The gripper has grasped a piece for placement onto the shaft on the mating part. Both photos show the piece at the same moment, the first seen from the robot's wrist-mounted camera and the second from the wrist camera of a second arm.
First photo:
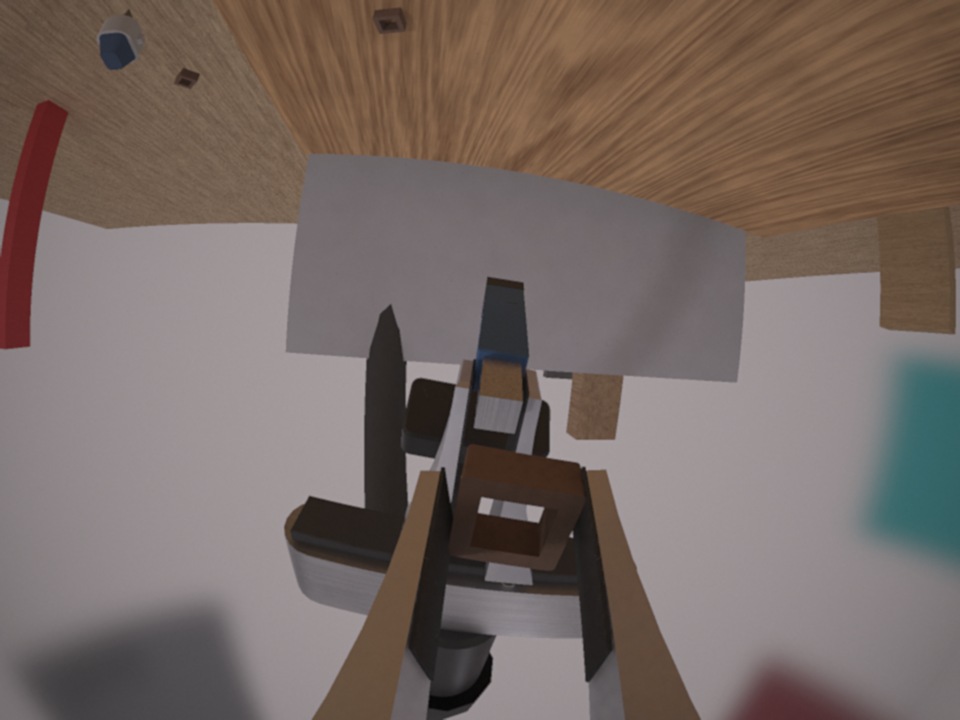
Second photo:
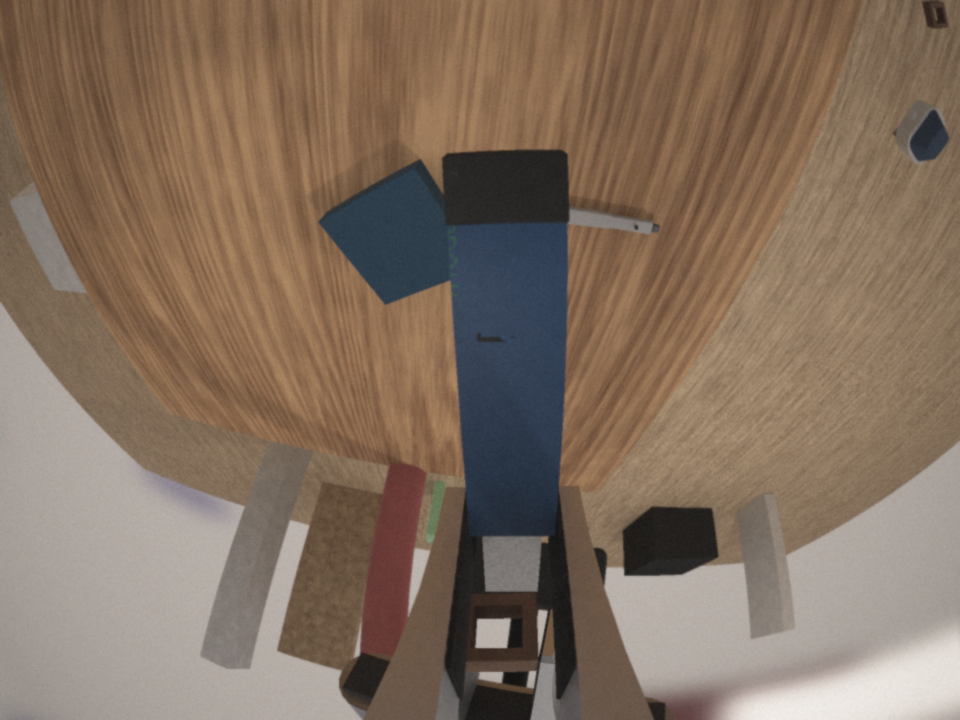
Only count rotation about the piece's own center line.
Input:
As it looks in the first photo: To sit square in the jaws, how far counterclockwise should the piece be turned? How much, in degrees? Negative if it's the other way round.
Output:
12

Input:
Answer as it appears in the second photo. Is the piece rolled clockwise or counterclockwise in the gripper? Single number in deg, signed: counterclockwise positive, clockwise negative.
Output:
12
